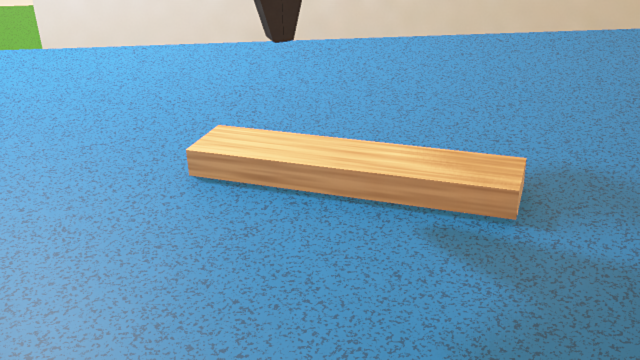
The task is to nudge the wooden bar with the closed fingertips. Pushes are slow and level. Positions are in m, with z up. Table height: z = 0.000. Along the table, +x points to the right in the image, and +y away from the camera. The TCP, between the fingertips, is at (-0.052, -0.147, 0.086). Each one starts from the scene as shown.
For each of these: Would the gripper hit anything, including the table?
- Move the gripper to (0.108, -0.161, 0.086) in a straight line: No.
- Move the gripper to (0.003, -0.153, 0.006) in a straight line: Yes.
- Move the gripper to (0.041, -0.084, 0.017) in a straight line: No.
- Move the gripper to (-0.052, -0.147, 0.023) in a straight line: No.
